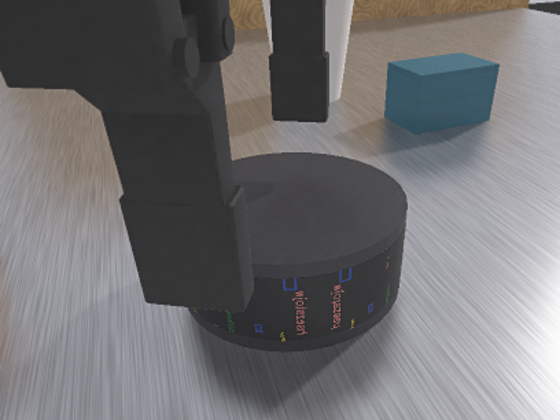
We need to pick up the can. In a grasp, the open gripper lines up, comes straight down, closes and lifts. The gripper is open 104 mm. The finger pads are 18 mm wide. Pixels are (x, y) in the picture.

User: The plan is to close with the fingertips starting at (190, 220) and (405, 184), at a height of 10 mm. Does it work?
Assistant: No.
